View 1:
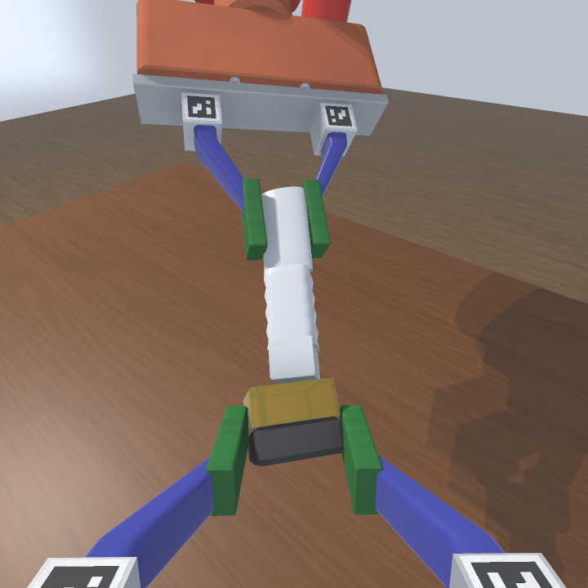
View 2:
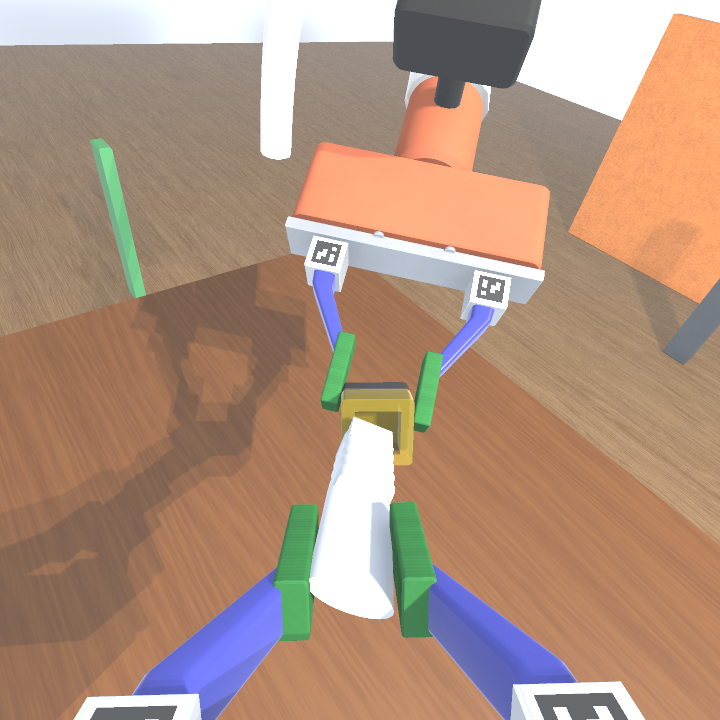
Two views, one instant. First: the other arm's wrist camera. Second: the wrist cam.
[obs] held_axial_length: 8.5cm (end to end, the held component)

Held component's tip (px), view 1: (296, 380)
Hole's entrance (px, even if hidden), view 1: (285, 389)
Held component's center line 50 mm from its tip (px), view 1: (287, 262)
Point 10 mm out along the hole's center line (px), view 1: (281, 362)
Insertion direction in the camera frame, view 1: [0.15, 0.92, -0.37]
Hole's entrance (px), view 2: (377, 433)
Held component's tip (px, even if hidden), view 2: (365, 441)
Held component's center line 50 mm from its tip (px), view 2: (358, 510)
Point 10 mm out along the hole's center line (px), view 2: (379, 444)
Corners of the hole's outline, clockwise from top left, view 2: (354, 411), (401, 411), (400, 454), (354, 454)
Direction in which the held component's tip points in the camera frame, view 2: [0.05, -0.24, 0.97]
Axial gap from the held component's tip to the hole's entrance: 3.0 mm
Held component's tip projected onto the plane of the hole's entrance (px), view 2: (365, 438)
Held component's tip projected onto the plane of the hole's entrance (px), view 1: (297, 388)

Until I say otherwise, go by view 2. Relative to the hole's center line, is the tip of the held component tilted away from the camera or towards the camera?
Away

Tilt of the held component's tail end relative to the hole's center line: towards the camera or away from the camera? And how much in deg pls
Towards, 2 degrees

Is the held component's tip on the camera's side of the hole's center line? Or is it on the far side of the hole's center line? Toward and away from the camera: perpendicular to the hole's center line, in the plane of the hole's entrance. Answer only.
Far side

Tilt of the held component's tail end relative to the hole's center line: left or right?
Left

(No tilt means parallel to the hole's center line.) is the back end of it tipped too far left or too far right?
left

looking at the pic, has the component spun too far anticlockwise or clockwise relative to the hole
clockwise

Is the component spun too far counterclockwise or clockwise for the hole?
Clockwise

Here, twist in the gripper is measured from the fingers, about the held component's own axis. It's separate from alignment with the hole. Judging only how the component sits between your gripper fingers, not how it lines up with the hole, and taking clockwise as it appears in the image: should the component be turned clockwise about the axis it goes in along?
No

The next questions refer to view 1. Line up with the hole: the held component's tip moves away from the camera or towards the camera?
Towards

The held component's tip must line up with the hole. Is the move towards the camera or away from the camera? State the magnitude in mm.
Towards, 3.1 mm
